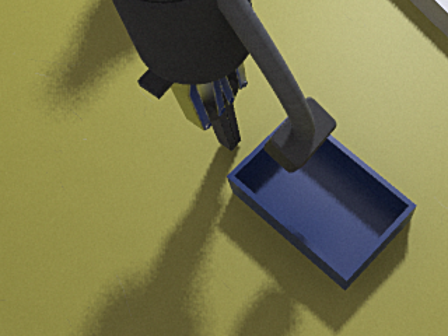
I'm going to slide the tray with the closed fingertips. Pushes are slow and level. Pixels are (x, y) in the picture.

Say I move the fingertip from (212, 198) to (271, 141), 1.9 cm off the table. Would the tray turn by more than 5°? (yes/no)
yes
